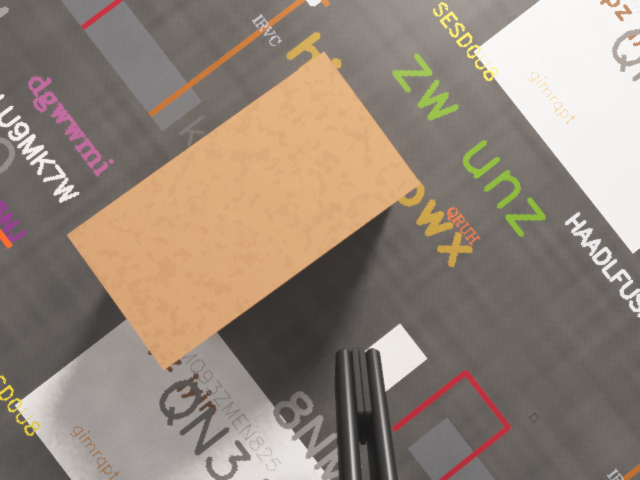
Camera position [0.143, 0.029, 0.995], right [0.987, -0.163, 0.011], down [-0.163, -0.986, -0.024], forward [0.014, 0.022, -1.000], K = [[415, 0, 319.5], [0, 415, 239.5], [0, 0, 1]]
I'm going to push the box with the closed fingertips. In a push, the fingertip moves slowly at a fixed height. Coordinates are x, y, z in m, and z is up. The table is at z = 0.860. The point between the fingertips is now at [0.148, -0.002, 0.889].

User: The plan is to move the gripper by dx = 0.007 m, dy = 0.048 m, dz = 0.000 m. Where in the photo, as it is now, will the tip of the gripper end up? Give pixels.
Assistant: [350, 176]

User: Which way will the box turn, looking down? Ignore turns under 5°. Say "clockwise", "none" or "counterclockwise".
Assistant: counterclockwise

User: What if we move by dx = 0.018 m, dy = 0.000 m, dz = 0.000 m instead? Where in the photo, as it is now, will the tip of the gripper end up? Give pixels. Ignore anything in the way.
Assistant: [426, 353]

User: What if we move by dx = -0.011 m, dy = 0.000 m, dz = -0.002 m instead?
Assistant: [314, 370]
